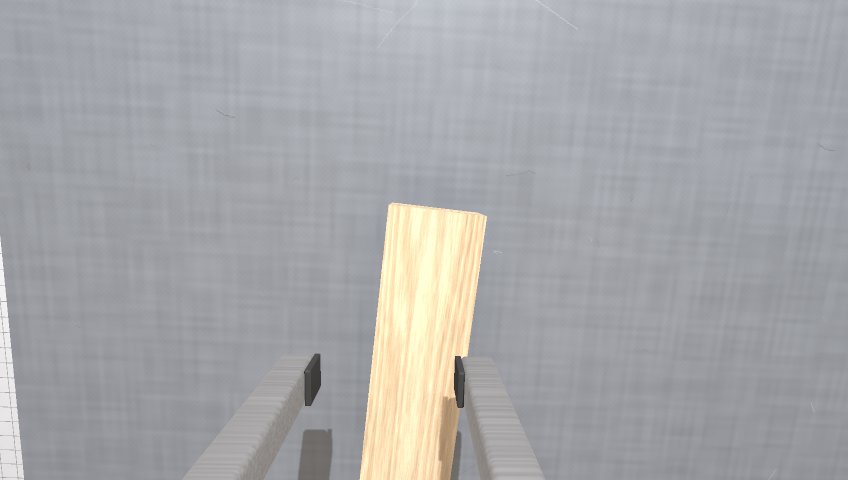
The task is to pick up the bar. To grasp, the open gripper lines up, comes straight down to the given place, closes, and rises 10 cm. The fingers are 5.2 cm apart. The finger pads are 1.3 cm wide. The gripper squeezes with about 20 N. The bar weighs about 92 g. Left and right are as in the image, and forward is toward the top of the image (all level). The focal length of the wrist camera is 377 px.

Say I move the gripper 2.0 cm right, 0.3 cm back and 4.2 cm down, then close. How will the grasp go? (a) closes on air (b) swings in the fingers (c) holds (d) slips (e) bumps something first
e

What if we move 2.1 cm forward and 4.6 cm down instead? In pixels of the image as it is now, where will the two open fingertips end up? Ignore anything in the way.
(342, 286) and (445, 288)

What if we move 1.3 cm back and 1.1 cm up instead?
(314, 416) and (456, 418)

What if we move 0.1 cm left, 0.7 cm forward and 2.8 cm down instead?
(334, 325) and (446, 327)

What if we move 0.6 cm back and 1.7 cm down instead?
(331, 363) and (450, 365)
